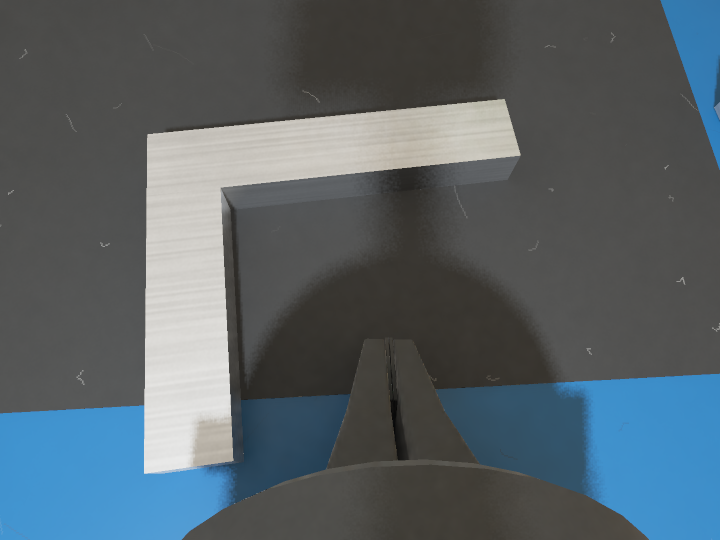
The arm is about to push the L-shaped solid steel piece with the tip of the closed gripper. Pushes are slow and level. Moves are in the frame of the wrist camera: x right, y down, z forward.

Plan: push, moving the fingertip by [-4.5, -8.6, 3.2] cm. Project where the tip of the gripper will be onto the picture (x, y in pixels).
[246, 77]

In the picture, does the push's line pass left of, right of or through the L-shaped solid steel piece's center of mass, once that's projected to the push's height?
Right of it

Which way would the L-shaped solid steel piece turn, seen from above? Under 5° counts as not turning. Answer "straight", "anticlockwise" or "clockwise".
anticlockwise

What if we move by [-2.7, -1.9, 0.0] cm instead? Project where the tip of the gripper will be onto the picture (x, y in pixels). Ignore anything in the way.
[289, 281]
